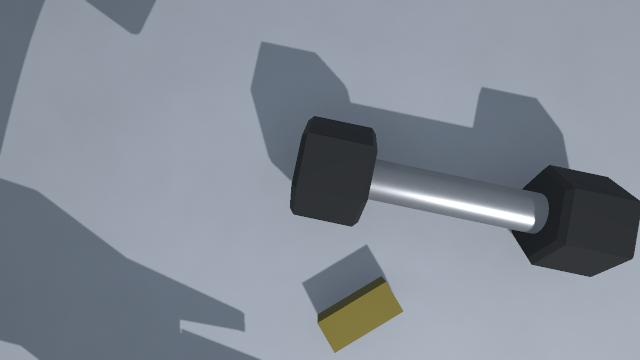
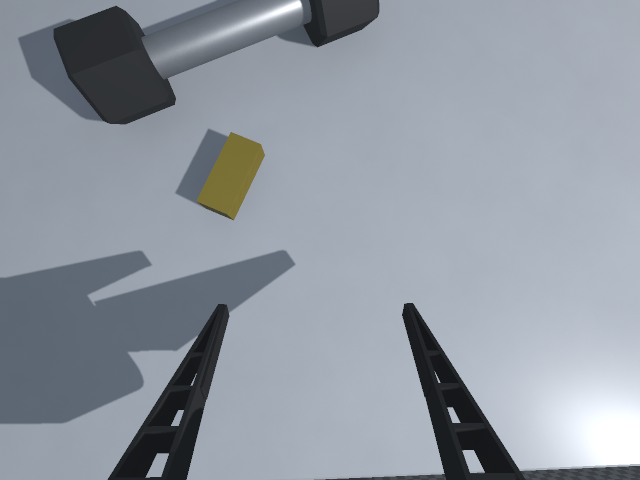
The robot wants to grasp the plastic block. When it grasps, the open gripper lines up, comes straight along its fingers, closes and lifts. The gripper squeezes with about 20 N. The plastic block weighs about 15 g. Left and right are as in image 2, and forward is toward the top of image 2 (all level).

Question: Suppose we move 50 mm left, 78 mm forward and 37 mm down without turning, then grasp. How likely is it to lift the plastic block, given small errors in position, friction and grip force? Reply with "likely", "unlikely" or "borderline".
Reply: borderline

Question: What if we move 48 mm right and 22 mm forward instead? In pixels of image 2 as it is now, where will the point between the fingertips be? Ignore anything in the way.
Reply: (418, 261)

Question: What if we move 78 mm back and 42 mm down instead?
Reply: (315, 453)

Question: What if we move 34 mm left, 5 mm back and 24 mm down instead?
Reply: (251, 316)

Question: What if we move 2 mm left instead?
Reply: (311, 309)
